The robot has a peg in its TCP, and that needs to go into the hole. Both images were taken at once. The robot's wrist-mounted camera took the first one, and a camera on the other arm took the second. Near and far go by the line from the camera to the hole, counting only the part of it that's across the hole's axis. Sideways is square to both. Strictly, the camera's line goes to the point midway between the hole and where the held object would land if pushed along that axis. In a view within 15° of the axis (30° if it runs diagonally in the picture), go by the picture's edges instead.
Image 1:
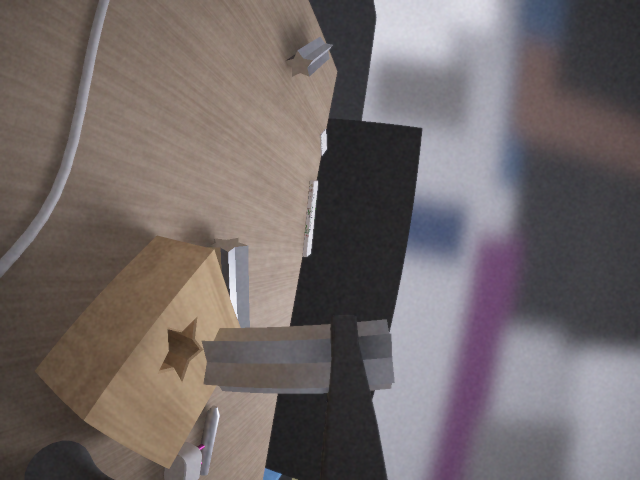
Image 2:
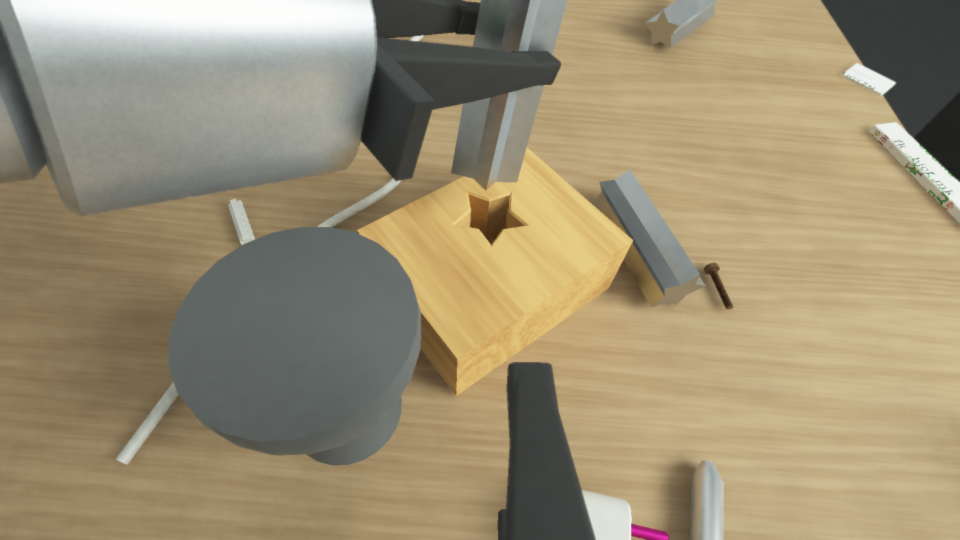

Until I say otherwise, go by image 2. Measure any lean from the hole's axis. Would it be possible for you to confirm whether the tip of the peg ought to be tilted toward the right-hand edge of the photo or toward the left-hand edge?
It ought to be tilted toward the right-hand edge.

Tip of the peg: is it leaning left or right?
Left.

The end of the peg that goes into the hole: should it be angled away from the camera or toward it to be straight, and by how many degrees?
Away from the camera, 16°

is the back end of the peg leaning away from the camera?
yes

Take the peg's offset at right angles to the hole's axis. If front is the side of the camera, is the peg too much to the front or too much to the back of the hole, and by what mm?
Too much to the back, 5 mm.
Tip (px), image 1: (216, 360)
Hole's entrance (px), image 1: (182, 350)
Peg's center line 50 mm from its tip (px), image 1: (331, 359)
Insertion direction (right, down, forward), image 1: [-0.95, -0.17, 0.28]
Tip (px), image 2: (483, 172)
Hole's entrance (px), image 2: (490, 215)
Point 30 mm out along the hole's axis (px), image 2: (495, 168)
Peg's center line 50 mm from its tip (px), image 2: (509, 54)
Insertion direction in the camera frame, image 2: [-0.05, 0.56, 0.83]
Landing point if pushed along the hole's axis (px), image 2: (480, 206)
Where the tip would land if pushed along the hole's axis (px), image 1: (176, 343)
